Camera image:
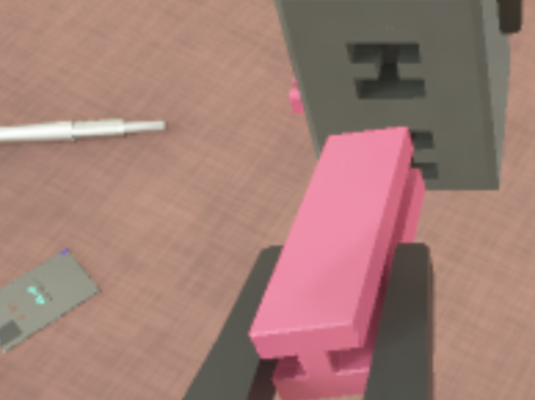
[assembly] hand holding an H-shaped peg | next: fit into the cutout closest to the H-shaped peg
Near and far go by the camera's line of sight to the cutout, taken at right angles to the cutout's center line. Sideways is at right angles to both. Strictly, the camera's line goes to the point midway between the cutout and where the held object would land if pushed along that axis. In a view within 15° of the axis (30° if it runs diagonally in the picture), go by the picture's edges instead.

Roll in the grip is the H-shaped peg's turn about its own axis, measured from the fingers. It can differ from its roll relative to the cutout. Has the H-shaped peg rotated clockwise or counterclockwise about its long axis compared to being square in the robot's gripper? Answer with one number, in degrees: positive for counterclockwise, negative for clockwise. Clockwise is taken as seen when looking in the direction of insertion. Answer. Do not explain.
7
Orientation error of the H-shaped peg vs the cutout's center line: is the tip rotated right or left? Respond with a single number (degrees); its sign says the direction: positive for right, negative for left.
2
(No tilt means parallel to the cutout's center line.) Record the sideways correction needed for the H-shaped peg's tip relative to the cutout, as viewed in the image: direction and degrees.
Left, 2°
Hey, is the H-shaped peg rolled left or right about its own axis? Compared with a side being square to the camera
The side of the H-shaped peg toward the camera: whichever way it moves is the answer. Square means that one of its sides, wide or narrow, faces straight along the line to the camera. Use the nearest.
Left
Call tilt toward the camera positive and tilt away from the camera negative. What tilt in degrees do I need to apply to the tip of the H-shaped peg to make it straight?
+7°
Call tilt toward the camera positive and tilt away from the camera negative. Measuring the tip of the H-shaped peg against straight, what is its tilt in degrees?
-7°
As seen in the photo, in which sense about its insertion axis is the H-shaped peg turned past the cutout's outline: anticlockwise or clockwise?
anticlockwise
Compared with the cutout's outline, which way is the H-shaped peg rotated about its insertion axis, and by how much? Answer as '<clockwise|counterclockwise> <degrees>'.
counterclockwise 7
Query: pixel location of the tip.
(378,162)
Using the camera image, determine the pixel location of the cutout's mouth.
(387,71)
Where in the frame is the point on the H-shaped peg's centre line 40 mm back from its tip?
(320,351)
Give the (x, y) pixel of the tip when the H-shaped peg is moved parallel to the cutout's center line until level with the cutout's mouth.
(400,71)
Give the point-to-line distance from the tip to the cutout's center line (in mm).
2.3 mm
